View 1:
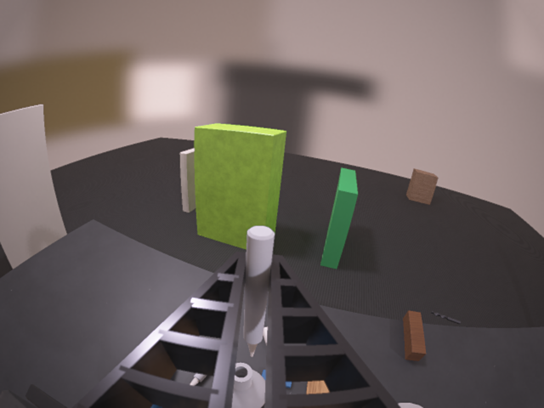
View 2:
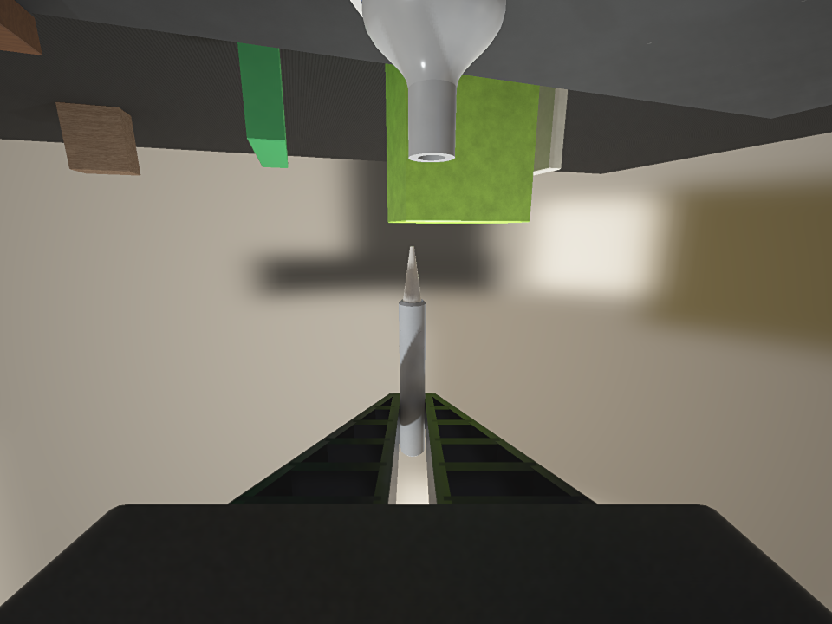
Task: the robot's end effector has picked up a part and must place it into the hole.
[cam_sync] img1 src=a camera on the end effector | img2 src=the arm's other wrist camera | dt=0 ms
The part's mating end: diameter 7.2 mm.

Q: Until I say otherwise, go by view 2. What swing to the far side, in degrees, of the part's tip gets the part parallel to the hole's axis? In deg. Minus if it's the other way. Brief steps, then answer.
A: If it were straight, the part would be seen about 93° from end-on
It's seen about 96° from end-on
Its back end leans 96 - 93 = 3° to the far side, so its tip points to the near side
So: 3
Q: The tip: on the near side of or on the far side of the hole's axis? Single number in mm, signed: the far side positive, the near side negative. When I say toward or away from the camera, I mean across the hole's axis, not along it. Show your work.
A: View 2: tip at [412, 246], hole at [431, 157]
View 1: tip at [251, 355], hole at [241, 372]
Let g be the gap along the axis, d the offset away from view 2's camera, and s the offset to the right in view 2
s ≈ -6.9 mm
In view 2 it looks 30.2 mm out along the axis: 0.98 g + 0.18 d = 30.2
In view 1 it looks 10.8 mm out along the axis: 0.39 g + 0.92 d + 0.07 s = 10.8
Solving: g = 31.0 mm, d = -0.9 mm
So: -0.9
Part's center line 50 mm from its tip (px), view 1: [255, 303]
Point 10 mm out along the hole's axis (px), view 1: [240, 366]
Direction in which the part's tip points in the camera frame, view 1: [-0.09, 0.93, 0.36]
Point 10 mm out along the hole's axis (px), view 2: [431, 187]
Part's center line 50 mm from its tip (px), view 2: [412, 368]
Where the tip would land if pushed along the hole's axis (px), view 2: [412, 157]
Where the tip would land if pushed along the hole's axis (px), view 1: [250, 373]
